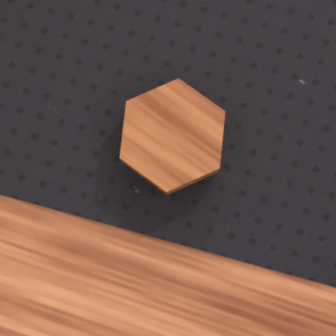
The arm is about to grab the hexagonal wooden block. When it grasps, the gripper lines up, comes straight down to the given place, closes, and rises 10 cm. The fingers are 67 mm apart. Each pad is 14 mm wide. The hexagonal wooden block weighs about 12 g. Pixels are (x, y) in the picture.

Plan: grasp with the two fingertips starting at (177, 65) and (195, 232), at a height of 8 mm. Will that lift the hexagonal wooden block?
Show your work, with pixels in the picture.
Way in: clear.
The fingers overlap it by 7 mm from their tips.
Width at the pads: 41 mm
Once gripped, the pads press on it about 10° from head-on.
Weight: about 12 g
Center of mass: (172, 137), 5 mm horizontally from the middle of where it's gripped
The pads can hold that.
Answer: Yes.
